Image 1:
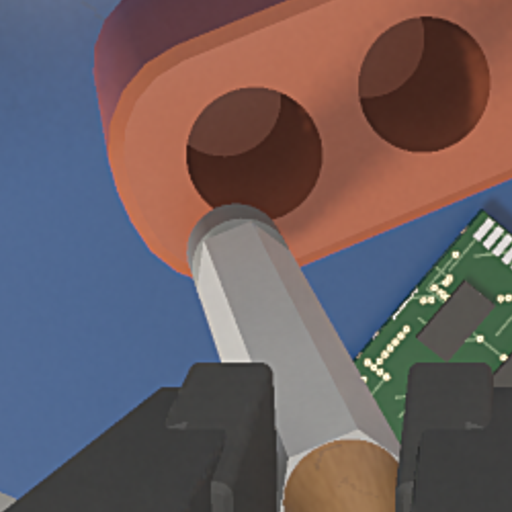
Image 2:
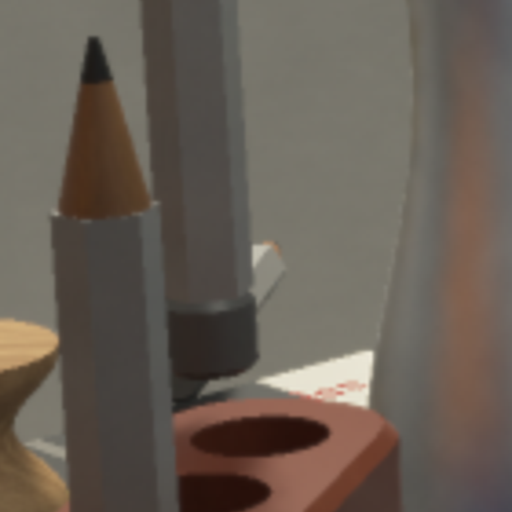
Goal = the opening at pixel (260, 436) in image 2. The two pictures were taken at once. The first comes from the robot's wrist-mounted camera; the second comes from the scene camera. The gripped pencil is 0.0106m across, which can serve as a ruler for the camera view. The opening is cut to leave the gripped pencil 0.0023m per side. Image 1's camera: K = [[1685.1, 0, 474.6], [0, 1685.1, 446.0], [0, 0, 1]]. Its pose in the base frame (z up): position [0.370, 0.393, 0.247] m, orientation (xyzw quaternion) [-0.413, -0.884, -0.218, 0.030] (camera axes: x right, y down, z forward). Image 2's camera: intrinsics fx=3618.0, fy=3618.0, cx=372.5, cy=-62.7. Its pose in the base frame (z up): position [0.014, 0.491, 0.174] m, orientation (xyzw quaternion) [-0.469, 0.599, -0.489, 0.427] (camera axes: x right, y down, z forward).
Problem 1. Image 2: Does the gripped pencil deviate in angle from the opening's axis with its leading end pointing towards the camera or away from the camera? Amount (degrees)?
1 degree away
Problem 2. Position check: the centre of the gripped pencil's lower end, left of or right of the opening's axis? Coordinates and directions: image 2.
Left
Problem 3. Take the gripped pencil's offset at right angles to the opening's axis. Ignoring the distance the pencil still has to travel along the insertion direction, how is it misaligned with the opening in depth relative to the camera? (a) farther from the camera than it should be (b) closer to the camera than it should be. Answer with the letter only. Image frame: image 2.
a
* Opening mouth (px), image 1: (255,155)
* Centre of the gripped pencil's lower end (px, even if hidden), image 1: (234,249)
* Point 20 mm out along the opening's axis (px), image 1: (277,196)
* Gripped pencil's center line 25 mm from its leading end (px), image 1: (263,313)
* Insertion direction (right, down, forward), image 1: [-0.23, -0.36, 0.90]
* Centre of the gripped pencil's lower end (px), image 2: (211,368)
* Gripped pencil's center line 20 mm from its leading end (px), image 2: (200,191)
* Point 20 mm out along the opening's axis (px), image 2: (250,255)
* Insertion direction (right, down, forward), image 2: [0.05, 0.99, 0.16]
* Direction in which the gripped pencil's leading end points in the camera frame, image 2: [0.05, 0.98, 0.17]
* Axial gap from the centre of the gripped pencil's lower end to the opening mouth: 5.5 mm
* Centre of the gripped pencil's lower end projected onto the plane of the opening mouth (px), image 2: (214,417)
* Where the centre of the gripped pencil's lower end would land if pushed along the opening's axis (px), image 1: (229,236)
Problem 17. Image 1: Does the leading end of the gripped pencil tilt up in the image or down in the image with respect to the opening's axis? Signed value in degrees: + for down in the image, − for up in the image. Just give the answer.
0
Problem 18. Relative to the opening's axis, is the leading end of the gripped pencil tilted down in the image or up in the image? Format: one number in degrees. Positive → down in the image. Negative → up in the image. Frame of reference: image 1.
0
